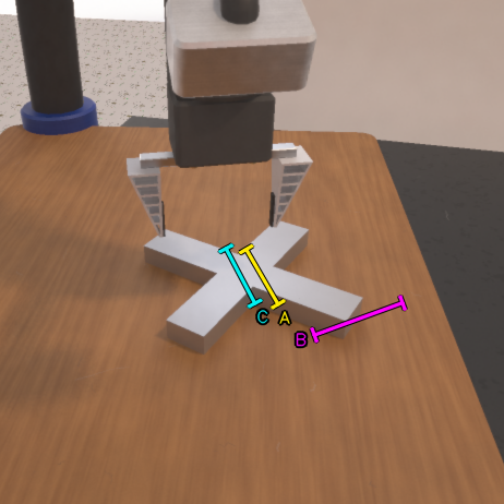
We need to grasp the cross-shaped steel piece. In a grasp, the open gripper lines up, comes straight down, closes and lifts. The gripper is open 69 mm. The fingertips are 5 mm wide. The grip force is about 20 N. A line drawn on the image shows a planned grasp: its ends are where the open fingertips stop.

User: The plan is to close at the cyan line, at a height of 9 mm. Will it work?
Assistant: Yes.
